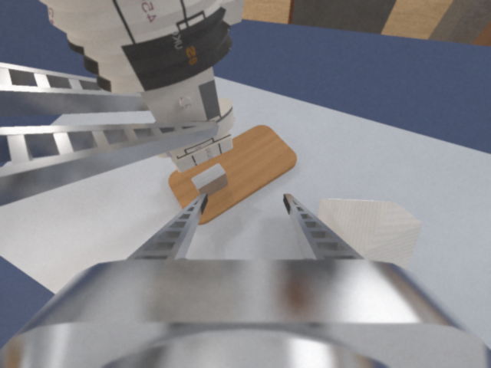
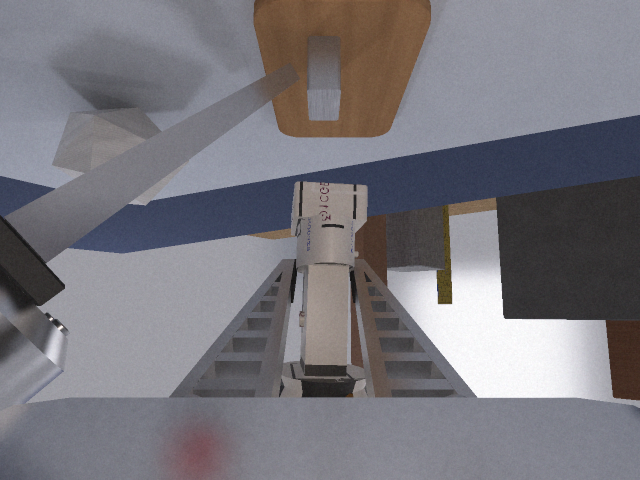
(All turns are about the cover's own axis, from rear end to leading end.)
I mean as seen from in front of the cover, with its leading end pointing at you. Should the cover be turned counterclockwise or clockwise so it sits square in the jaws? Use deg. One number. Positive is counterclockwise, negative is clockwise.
-5
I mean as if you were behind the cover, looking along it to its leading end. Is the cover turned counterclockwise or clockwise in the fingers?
clockwise
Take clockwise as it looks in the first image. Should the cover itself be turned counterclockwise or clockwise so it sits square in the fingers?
counterclockwise
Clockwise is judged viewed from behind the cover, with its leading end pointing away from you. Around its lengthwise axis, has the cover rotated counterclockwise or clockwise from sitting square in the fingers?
clockwise
